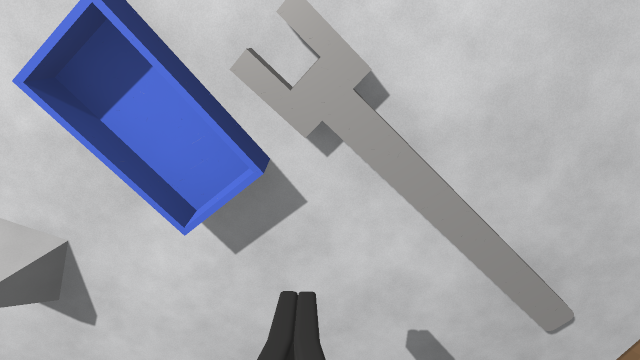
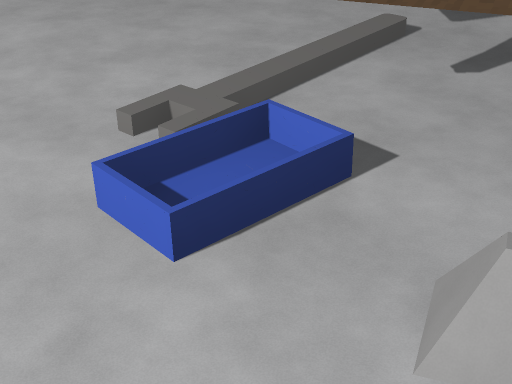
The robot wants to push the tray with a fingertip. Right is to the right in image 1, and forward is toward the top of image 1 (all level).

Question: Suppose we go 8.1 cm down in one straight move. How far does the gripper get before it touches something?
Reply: All the way
